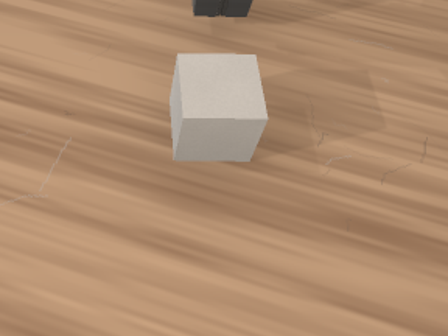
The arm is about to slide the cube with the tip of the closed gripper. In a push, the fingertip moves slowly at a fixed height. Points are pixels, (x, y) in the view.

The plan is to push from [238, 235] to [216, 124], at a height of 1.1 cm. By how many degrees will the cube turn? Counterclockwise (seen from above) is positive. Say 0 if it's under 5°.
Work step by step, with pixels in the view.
In the view, it goes mostly up.
The center of mass is at [214, 108].
The push's line passes through the center of mass.
Pushing up, through the center of mass, slides it with almost no turn.
Answer: 0
